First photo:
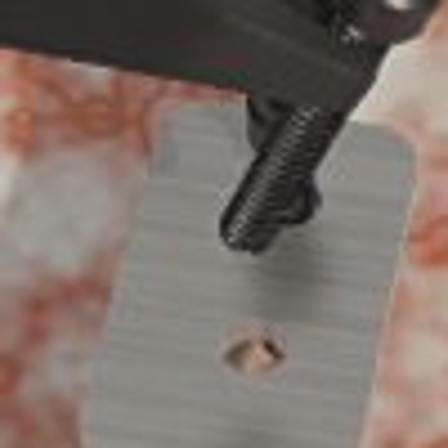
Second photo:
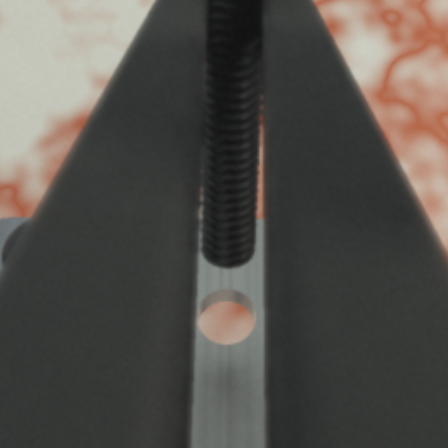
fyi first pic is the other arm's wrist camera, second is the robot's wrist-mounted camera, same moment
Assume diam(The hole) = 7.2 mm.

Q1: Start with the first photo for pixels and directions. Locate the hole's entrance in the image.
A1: [254, 346]
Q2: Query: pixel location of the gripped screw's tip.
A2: [245, 232]
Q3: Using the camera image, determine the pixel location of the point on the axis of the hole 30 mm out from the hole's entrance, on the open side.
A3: [251, 170]
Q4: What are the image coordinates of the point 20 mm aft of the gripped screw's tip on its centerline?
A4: [309, 122]
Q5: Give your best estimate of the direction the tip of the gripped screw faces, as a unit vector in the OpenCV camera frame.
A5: [-0.28, 0.46, 0.84]
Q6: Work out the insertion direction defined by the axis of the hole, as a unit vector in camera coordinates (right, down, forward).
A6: [0.04, 0.55, 0.84]
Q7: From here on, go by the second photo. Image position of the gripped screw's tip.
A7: [228, 250]
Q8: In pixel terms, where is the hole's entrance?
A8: [226, 316]
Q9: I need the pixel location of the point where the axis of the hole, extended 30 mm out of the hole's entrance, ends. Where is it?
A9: [227, 200]
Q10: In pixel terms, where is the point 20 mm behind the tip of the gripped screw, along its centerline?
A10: [231, 107]
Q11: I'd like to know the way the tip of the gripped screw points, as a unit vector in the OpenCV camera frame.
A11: [-0.02, 0.80, 0.60]
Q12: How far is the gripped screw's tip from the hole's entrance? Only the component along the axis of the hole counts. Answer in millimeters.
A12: 20.0 mm
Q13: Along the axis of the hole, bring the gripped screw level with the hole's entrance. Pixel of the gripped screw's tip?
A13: [227, 322]
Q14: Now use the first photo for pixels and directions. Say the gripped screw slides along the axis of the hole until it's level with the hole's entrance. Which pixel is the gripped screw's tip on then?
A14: [246, 346]
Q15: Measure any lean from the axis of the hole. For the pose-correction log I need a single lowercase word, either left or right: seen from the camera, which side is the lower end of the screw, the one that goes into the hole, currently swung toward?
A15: left
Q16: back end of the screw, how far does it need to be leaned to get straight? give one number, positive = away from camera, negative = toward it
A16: +5°
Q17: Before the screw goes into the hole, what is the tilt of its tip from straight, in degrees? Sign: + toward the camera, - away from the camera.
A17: -5°
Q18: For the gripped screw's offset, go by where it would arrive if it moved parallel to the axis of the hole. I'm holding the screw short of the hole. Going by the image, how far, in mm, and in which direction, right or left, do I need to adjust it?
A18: 0.8 mm, right
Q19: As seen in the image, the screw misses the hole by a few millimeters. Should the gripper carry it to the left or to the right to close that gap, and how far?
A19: To the right, 0.8 mm
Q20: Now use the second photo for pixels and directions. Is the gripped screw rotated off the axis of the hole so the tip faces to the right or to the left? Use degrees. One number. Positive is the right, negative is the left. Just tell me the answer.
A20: -1
